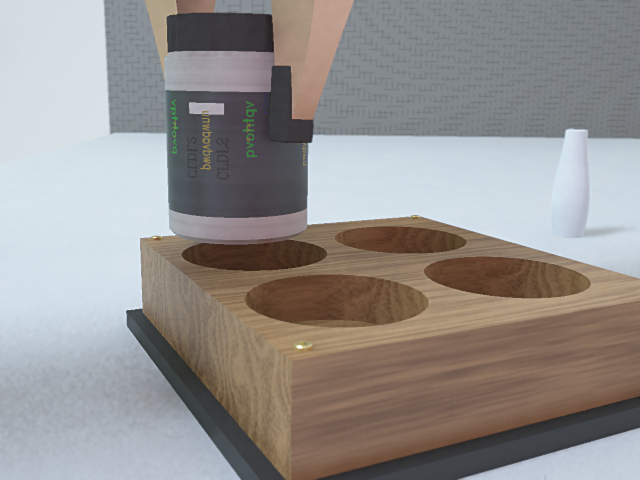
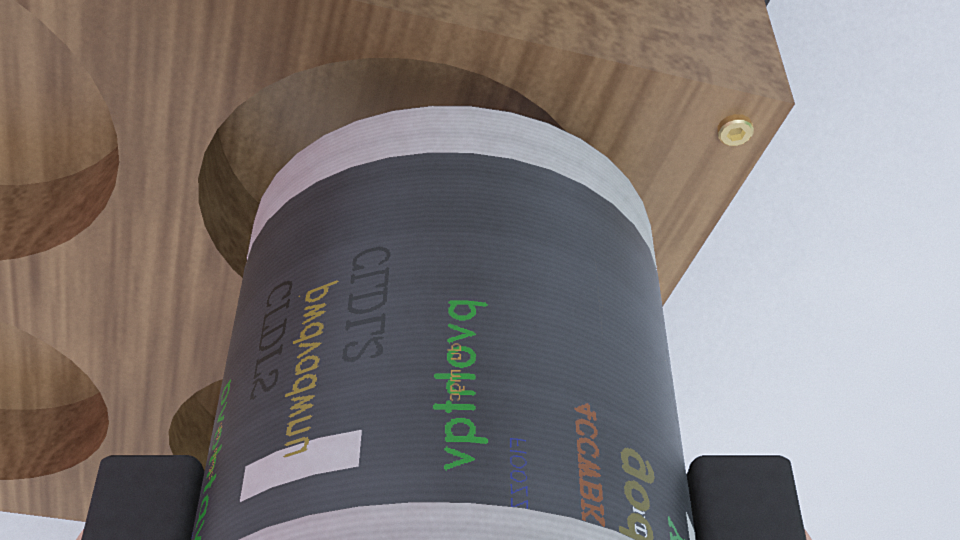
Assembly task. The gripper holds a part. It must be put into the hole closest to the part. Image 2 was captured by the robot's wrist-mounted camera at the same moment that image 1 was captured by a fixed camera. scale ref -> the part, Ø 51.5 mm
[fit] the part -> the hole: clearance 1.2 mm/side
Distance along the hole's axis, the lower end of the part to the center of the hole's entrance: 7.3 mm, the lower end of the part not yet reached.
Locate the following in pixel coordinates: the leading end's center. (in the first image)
[238, 230]
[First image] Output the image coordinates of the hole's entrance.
[255, 252]
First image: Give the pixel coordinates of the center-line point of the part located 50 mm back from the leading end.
[237, 95]
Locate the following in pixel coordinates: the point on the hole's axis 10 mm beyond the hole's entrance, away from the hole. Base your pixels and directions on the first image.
[255, 226]
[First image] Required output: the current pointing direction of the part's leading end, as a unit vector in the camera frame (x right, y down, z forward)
[-0.02, 0.98, 0.21]
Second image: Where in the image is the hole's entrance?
[398, 216]
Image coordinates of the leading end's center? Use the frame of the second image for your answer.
[453, 247]
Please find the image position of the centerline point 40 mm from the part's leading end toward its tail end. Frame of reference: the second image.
[446, 524]
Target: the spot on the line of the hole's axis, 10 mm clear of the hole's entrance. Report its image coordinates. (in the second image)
[394, 271]
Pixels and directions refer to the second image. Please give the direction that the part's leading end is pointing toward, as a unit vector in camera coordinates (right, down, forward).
[0.00, -0.75, 0.66]
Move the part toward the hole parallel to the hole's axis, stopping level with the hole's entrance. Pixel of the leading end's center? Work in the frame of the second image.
[454, 207]
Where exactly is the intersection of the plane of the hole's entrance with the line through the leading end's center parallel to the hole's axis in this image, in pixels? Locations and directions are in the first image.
[239, 249]
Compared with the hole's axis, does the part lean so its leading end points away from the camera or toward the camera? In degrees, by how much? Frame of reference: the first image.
0 deg
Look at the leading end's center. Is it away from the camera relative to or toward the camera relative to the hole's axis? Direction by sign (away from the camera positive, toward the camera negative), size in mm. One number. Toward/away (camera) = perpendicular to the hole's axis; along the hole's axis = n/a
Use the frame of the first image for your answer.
5.2
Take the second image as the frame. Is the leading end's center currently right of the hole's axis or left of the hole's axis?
Right
